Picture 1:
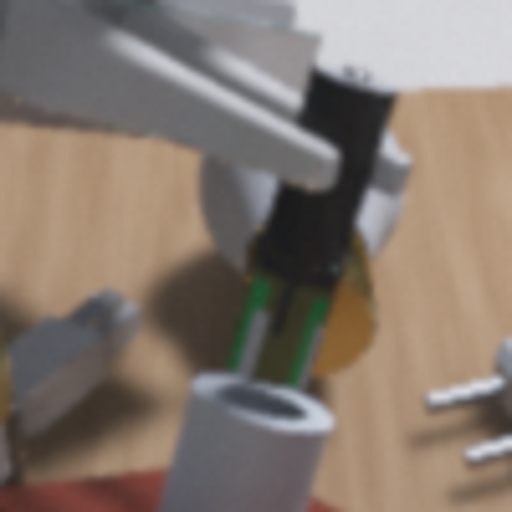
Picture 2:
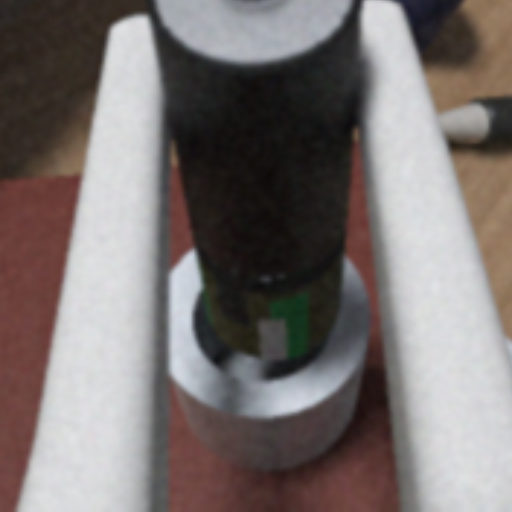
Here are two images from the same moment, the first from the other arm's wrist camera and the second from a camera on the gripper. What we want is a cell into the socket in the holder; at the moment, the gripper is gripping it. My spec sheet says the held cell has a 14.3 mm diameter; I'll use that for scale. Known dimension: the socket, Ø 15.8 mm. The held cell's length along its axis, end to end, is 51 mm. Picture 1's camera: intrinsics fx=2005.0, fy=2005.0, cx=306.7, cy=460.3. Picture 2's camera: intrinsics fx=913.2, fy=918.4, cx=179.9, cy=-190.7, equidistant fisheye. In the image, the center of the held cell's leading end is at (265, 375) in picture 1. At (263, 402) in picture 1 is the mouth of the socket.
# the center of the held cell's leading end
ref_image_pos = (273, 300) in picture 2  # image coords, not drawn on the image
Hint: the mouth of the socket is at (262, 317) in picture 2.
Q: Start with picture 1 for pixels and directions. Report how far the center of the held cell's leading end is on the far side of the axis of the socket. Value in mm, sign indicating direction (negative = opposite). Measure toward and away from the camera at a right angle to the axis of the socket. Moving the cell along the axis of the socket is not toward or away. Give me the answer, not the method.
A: -1.0
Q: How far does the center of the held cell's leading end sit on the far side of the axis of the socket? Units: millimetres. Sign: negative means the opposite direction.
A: -1.0
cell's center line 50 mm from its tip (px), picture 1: (356, 76)
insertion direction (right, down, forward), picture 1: [-0.27, 0.92, 0.29]
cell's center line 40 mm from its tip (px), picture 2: (260, 77)
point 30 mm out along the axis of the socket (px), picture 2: (251, 187)
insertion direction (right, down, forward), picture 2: [0.10, 0.80, 0.59]
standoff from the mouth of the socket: 4.8 mm
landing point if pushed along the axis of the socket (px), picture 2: (274, 316)
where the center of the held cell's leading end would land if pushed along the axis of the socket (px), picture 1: (257, 402)
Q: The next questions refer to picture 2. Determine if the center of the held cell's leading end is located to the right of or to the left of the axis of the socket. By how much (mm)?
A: right, 1.3 mm
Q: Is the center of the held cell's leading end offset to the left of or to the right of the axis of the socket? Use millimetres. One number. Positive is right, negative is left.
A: 1.3
